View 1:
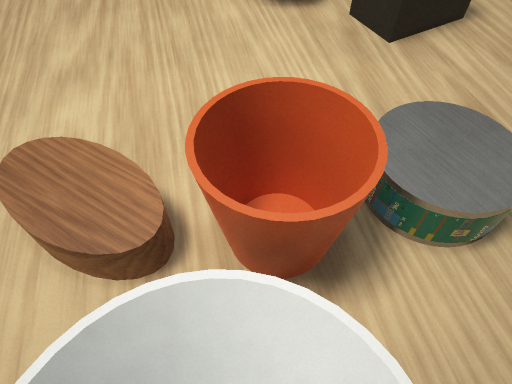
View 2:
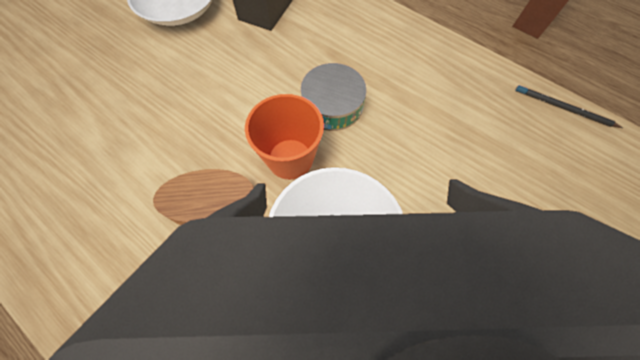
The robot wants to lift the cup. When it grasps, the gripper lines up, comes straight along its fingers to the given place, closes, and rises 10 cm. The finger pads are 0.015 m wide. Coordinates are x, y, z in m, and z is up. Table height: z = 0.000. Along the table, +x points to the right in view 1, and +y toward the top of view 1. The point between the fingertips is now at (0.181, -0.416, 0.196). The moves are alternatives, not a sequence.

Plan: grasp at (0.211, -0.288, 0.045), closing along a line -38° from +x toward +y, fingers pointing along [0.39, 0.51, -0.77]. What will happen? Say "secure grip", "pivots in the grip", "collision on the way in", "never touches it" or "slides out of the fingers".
secure grip

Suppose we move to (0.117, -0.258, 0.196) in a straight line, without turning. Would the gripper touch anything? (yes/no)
no

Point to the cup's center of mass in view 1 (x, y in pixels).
(280, 196)
